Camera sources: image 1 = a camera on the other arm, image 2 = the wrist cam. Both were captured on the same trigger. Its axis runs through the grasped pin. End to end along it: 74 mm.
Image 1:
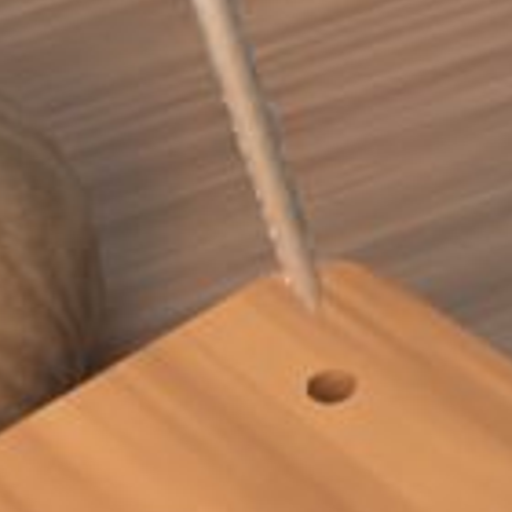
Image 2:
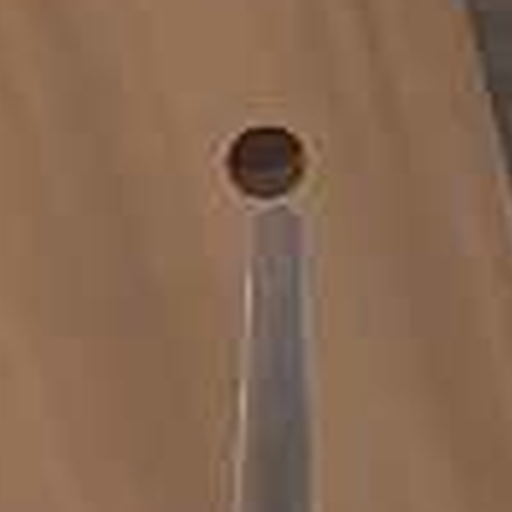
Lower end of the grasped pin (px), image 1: [316, 316]
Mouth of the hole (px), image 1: [331, 385]
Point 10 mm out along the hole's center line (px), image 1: [314, 300]
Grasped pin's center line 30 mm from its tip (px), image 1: [218, 18]
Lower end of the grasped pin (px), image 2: [278, 207]
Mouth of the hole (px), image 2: [266, 162]
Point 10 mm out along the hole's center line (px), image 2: [280, 234]
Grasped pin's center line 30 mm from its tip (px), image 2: [275, 456]
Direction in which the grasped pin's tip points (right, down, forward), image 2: [0.03, -0.17, 0.99]
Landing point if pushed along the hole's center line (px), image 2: [268, 153]
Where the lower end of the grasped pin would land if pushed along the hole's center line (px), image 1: [330, 381]
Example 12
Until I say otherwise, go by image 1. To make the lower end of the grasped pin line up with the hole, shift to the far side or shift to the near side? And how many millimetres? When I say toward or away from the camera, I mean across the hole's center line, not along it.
Near side, 1 mm
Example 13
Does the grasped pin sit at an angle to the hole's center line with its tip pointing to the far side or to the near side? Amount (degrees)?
Near side, 2°
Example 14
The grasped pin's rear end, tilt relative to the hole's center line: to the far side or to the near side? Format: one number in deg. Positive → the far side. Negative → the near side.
2
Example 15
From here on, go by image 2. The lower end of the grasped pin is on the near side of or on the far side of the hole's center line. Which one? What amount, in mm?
Near side, 1 mm
